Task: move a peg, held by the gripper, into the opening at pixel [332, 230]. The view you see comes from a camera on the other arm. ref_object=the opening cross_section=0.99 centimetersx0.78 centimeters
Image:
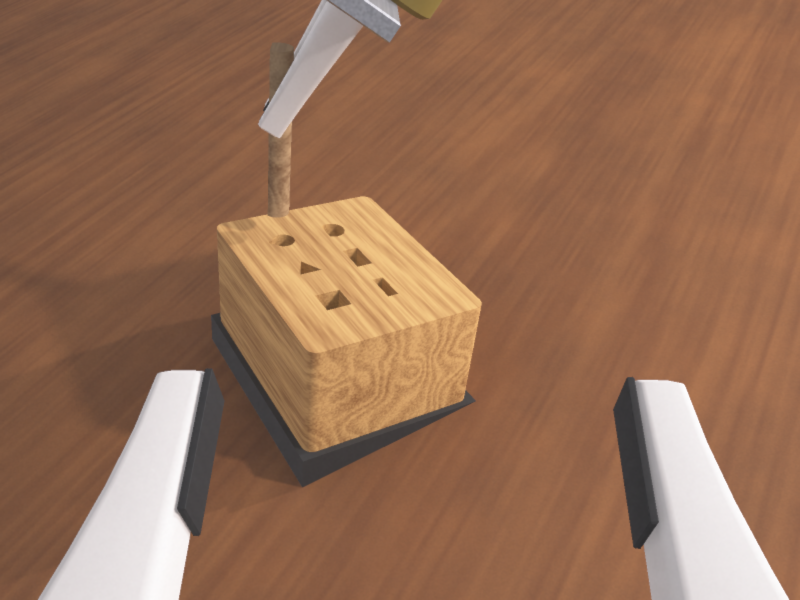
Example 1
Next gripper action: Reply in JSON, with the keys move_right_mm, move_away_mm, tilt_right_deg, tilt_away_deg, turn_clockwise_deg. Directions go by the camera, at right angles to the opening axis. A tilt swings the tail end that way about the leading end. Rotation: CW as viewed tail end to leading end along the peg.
{"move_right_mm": 21.4, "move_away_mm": 5.1, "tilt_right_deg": -1, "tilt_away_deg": 0, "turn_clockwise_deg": -29}
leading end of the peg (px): (276, 211)
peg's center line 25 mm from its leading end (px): (277, 149)
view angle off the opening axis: 60°
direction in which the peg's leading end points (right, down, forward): [-0.10, 0.82, 0.57]
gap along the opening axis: 10.3 mm
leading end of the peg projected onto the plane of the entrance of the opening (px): (276, 234)
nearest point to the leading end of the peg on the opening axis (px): (333, 206)
